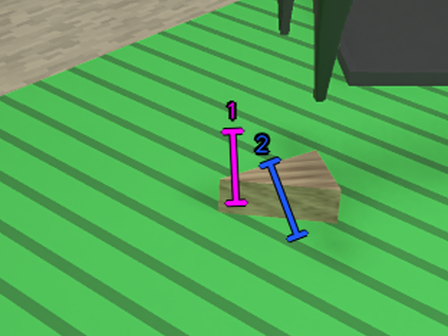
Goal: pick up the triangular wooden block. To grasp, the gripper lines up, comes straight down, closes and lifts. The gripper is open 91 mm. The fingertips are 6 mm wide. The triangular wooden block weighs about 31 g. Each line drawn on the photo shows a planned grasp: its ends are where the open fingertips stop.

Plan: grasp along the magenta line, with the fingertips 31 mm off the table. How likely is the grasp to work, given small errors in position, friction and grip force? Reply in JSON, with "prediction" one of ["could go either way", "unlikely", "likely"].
{"prediction": "unlikely"}
